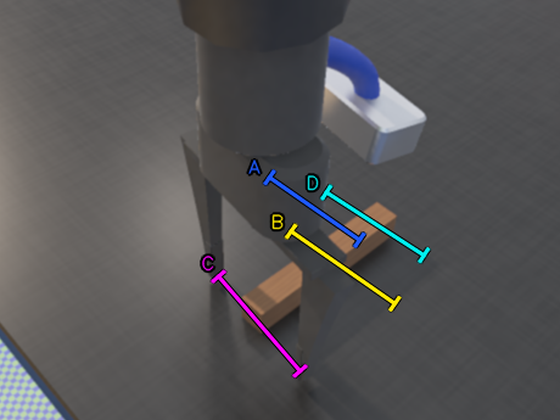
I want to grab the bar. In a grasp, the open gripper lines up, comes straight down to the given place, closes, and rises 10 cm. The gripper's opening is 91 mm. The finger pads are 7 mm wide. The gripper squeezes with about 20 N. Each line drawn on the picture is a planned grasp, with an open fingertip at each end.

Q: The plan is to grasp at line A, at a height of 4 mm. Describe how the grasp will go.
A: A finger hits the bar on the way in.
